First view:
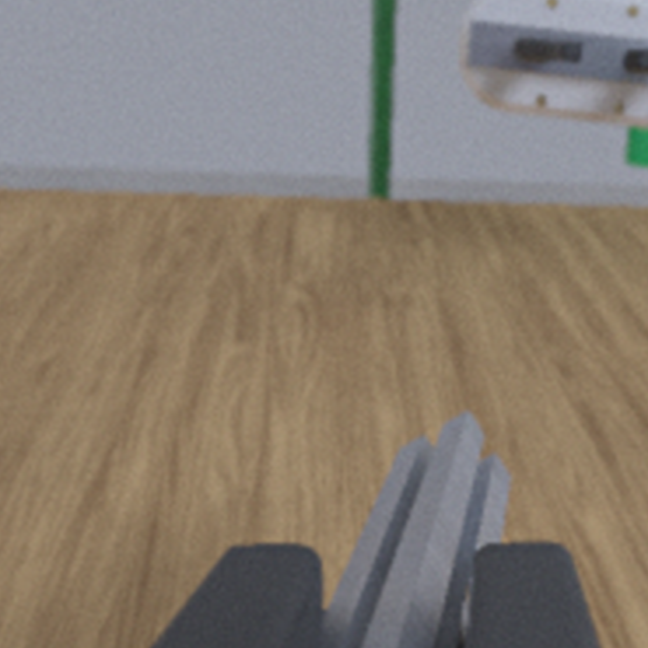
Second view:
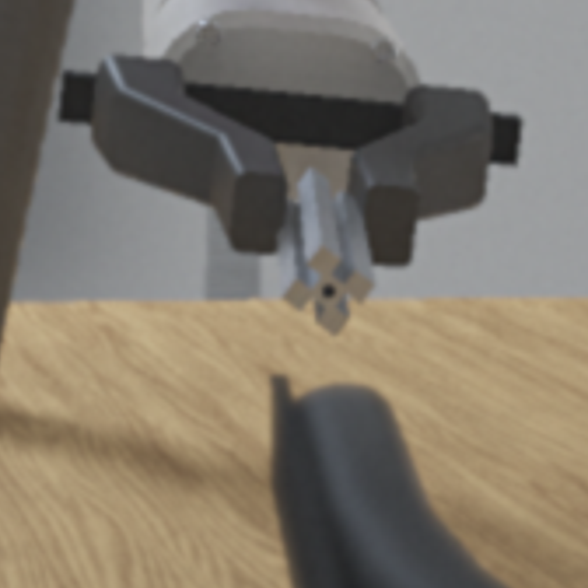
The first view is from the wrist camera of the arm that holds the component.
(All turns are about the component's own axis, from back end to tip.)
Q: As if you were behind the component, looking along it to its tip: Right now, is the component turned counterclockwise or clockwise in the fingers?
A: counterclockwise
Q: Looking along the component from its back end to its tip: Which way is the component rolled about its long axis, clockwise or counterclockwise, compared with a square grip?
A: counterclockwise
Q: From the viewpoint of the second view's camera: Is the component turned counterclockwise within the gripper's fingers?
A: no
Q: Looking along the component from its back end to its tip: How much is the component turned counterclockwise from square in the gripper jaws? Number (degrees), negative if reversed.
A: +31
